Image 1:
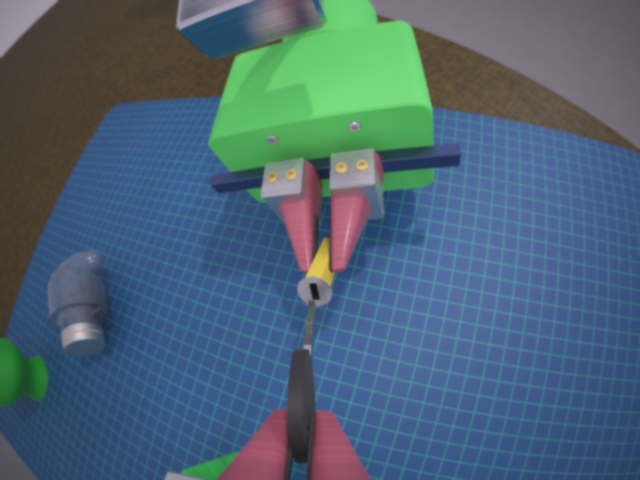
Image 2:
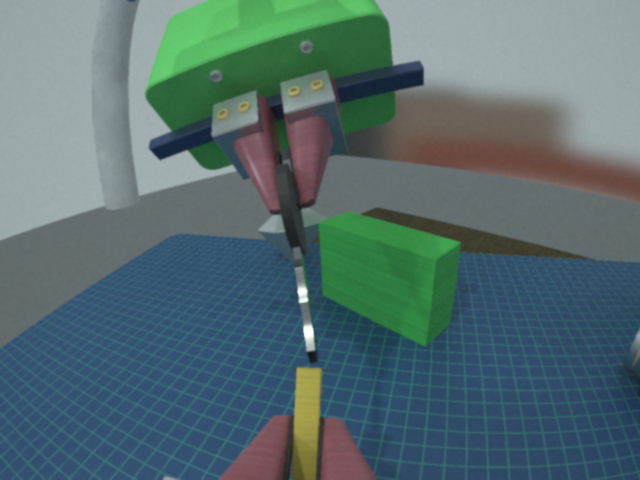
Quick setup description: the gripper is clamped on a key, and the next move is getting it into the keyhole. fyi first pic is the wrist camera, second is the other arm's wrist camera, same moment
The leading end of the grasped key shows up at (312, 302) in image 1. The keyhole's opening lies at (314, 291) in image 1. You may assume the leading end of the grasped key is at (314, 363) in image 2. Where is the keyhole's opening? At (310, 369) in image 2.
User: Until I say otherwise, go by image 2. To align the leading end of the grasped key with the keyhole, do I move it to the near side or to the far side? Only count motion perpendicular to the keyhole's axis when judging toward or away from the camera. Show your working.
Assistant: Image 2: tip at (314, 363), keyhole at (310, 369)
Image 1: tip at (312, 302), keyhole at (314, 291)
Let g be the gap along the axis, d the offset away from image 2's camera, and s the offset to the right in image 2
s ≈ 1.0 mm
In image 2 it looks 1.8 mm out along the axis: 1.0 g - 0.08 d = 1.8
In image 1 it looks 3.8 mm out along the axis: 0.61 g + 0.67 d + 0.42 s = 3.8
Solving: g = 2.1 mm, d = 3.2 mm
Answer: Near side
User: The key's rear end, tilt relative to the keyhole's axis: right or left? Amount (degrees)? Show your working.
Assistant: Tip at (314, 363)
50 mm back along its center line: (290, 199)
If it were straight, that would be at (321, 198)
The difference has a component of 30.7 px left
At about 3.19 px/mm, that's 30.7 / 3.19 = 9.6 mm
Its rear end leans asin(9.6 / 50) = 11° that way, so its tip points right
Answer: Left, 11°
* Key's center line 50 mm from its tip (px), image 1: (302, 419)
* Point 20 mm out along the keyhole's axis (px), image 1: (299, 328)
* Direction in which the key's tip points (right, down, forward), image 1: [0.04, -0.39, 0.92]
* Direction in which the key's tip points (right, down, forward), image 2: [0.15, 0.88, -0.44]
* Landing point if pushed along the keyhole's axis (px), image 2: (313, 370)
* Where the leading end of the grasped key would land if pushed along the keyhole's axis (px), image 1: (314, 299)
